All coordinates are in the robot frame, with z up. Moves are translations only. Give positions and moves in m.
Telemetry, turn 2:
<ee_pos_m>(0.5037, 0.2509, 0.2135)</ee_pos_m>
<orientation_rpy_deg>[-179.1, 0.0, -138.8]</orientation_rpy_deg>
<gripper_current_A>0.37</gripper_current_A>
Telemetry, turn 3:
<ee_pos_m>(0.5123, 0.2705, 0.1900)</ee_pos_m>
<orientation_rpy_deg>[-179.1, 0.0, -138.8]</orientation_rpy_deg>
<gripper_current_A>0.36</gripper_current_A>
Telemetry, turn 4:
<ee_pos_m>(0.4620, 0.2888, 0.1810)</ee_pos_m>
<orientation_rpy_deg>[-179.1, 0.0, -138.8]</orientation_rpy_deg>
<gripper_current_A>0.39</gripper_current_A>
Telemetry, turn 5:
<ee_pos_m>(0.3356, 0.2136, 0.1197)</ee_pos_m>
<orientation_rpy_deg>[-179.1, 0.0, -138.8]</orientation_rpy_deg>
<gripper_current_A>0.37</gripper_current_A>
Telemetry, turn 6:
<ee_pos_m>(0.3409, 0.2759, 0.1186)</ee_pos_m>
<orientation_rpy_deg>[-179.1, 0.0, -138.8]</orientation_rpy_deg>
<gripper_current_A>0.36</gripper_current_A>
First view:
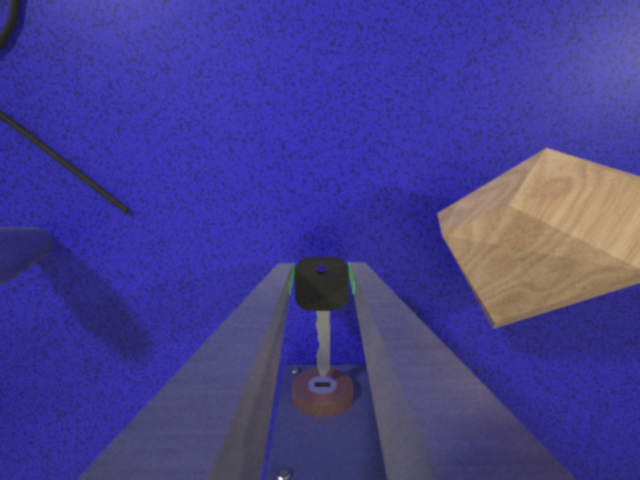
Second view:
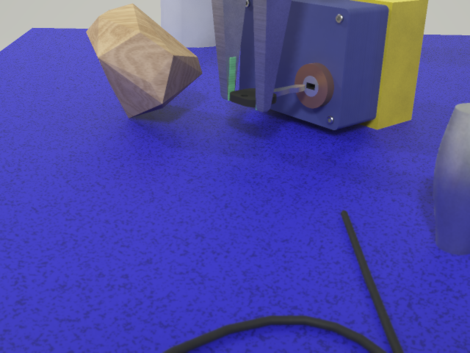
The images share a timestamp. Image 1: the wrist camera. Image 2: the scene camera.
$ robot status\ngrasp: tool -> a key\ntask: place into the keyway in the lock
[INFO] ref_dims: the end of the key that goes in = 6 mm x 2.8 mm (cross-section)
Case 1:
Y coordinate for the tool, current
0.2759 m
